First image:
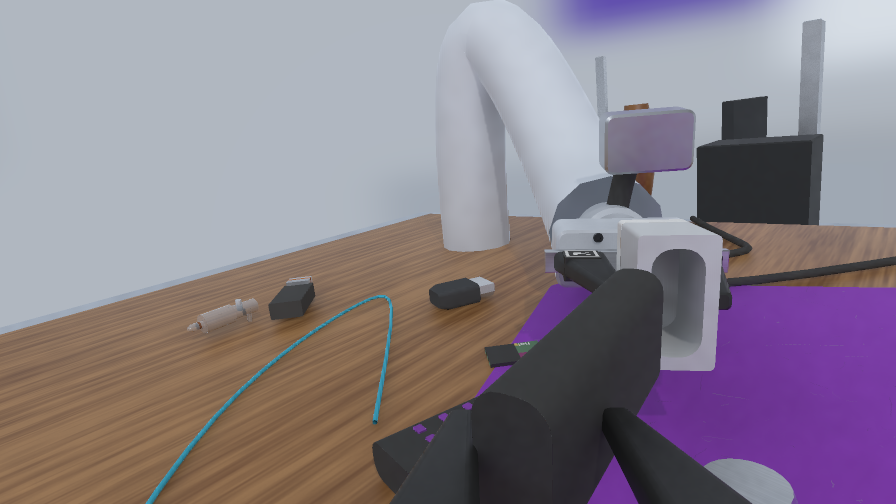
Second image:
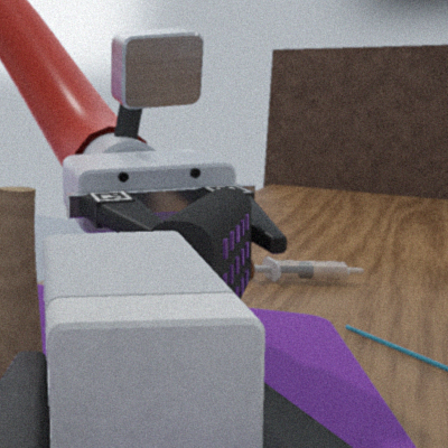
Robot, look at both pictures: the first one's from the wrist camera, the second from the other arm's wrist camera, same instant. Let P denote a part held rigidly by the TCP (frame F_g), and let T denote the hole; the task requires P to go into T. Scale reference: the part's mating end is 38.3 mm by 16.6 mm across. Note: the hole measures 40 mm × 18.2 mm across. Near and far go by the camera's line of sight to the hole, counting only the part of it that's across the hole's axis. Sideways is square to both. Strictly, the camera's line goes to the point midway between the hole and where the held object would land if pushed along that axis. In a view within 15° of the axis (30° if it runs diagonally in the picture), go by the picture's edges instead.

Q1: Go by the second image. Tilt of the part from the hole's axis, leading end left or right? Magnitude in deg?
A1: left, 21°
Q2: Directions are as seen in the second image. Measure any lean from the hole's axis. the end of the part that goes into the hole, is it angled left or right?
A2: left
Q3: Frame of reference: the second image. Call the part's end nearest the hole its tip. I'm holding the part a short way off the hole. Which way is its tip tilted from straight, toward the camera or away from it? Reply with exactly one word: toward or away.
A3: toward
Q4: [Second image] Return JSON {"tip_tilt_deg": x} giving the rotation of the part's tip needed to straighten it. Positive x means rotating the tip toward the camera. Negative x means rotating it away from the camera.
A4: {"tip_tilt_deg": -16}
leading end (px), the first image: [633, 327]
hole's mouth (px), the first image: [676, 304]
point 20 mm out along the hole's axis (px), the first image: [694, 321]
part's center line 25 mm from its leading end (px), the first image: [608, 361]
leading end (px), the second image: [178, 296]
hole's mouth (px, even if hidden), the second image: [114, 349]
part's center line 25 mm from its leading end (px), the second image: [198, 274]
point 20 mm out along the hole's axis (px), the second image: [102, 312]
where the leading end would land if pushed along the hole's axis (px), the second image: [211, 345]
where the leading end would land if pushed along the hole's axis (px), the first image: [618, 303]
